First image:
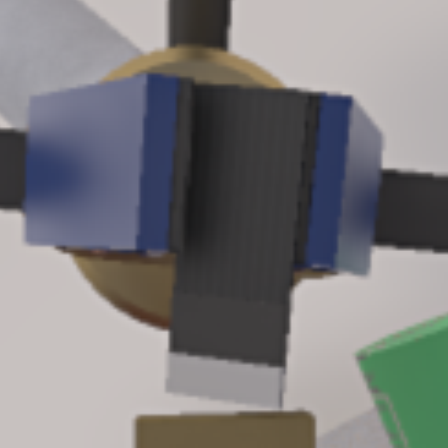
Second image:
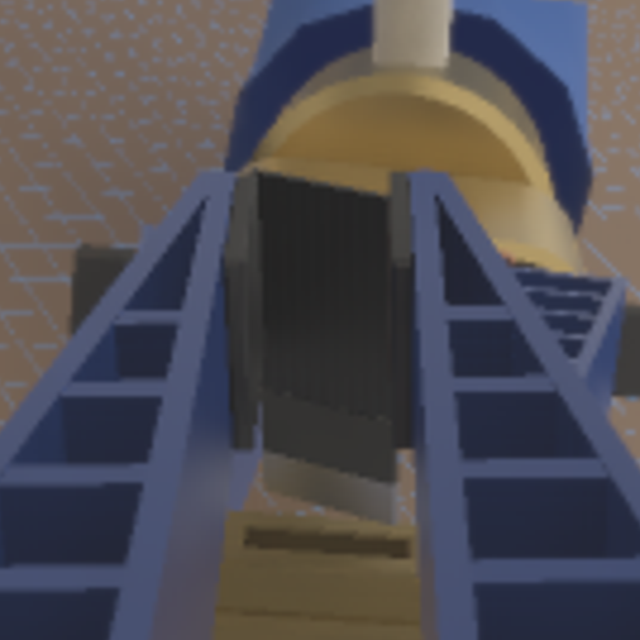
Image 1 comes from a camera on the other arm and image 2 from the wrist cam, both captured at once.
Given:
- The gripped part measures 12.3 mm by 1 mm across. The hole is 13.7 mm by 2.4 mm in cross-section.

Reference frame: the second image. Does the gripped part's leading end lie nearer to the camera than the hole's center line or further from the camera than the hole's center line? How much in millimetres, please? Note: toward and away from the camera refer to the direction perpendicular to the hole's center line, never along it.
3 mm further
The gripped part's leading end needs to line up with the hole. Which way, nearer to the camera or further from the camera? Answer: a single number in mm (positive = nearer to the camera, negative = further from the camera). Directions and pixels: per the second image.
3
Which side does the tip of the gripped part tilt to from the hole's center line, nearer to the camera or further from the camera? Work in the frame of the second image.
Nearer
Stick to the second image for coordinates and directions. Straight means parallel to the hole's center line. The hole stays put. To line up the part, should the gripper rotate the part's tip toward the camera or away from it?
Rotate the tip 6° away from the camera.
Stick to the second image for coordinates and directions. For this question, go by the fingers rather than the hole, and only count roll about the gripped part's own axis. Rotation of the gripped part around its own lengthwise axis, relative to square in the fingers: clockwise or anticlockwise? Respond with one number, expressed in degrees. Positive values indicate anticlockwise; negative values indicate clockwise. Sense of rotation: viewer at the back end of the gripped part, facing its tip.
-27
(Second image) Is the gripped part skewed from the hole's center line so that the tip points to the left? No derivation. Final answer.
No
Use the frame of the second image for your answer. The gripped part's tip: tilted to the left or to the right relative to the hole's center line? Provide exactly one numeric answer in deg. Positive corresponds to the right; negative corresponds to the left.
7
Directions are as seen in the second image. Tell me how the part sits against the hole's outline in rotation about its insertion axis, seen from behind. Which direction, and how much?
Clockwise, 27 degrees
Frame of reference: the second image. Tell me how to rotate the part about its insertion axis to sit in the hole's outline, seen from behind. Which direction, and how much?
Counterclockwise, 27 degrees
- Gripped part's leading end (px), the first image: (222, 400)
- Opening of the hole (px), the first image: (222, 413)
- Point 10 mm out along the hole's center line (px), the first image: (219, 313)
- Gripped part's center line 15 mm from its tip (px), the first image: (235, 245)
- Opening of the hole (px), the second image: (327, 541)
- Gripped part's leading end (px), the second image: (331, 505)
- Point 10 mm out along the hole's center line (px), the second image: (338, 446)
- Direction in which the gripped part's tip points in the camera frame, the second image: [-0.01, 0.89, 0.46]
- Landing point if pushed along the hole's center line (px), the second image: (329, 518)
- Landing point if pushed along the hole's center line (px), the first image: (223, 415)
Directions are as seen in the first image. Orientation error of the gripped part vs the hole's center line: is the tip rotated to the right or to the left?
Left
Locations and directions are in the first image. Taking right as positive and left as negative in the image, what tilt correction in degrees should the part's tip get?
7°
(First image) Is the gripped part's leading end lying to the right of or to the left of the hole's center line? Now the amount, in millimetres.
0 mm
